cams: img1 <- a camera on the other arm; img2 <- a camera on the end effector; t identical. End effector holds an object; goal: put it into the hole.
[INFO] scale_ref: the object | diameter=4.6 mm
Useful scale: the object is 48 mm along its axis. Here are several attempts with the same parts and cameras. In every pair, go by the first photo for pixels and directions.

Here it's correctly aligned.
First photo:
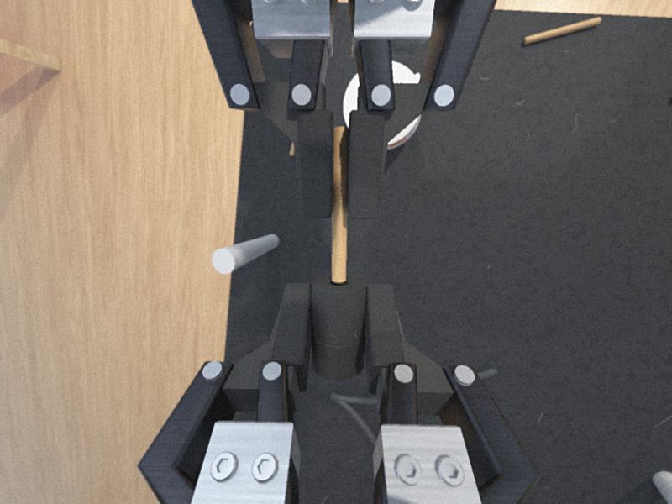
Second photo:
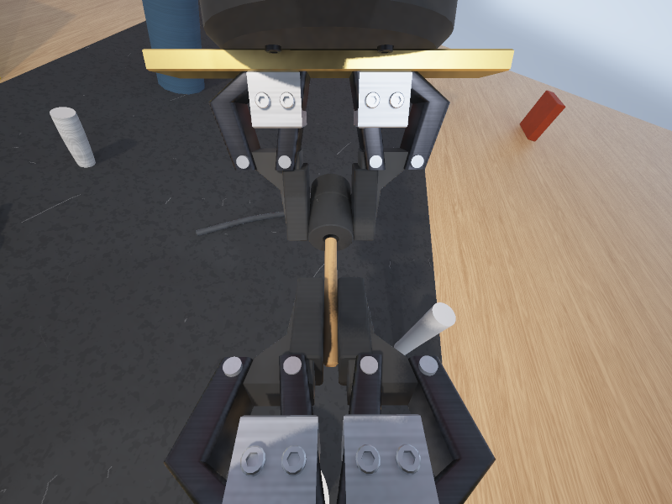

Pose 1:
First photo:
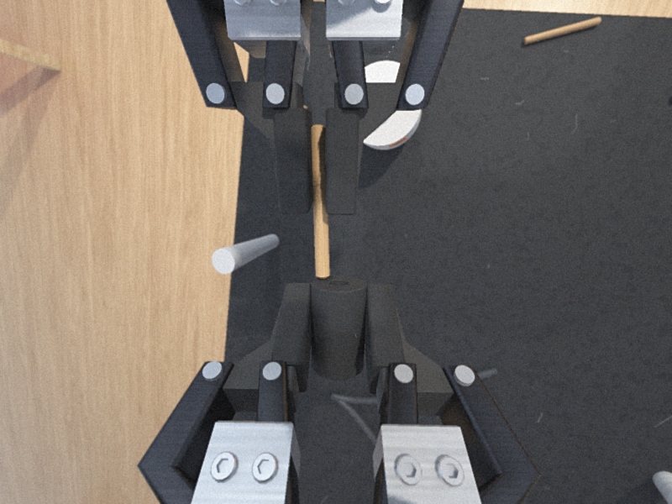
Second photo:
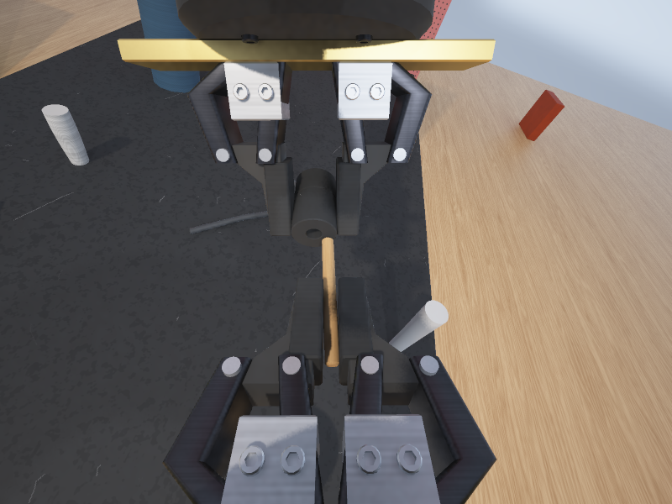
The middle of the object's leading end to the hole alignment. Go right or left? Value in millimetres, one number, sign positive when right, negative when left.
5.3

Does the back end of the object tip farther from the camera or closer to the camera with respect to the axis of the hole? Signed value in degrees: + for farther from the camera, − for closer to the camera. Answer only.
0.2
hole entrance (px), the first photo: (338,282)
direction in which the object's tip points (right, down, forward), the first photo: [0.02, 0.99, 0.17]
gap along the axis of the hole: 1.1 mm

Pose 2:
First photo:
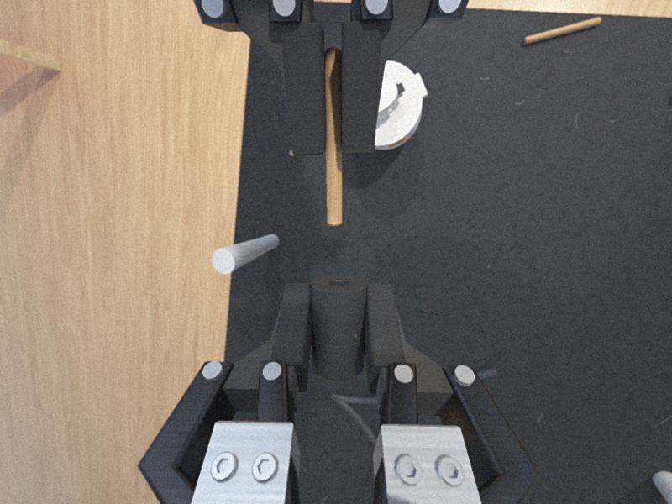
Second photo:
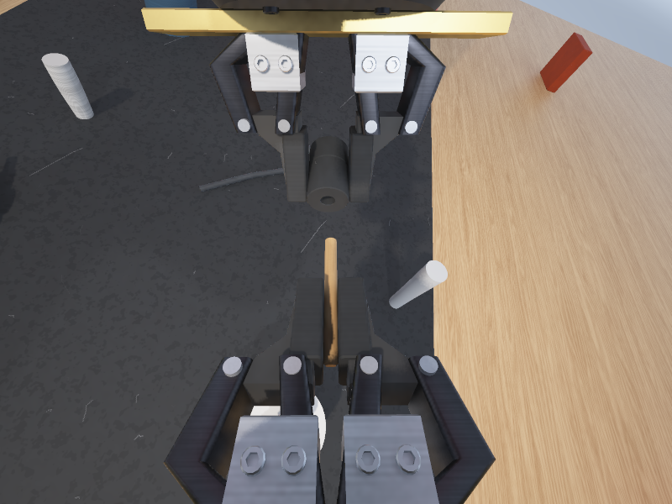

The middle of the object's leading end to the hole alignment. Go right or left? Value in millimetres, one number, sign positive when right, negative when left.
1.6

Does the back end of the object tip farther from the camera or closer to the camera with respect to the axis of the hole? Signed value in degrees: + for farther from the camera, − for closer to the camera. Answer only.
-8.6
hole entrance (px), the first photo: (338,282)
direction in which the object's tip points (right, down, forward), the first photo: [0.01, 0.95, 0.31]
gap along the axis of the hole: 18.9 mm

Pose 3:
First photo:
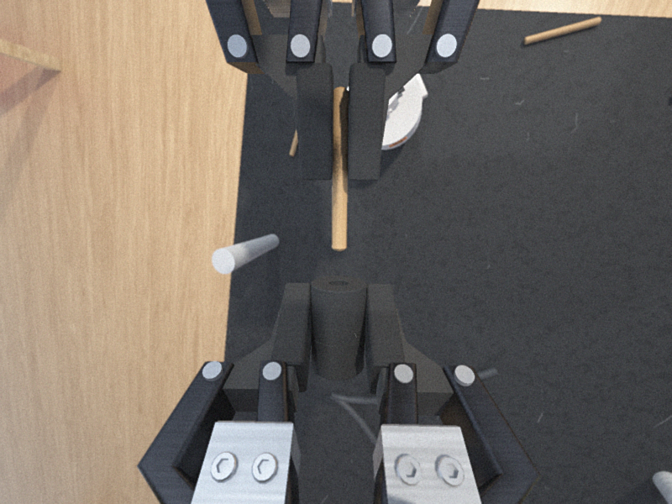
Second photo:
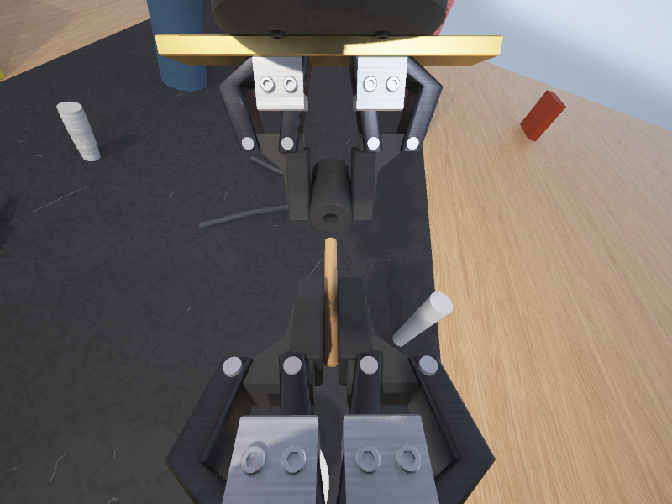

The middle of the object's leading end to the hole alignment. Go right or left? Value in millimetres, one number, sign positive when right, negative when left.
0.0

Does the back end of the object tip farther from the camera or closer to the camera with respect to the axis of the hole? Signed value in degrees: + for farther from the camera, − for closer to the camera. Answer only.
0.0
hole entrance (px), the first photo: (338,282)
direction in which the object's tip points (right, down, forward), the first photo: [-0.01, 0.99, 0.17]
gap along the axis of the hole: 11.0 mm
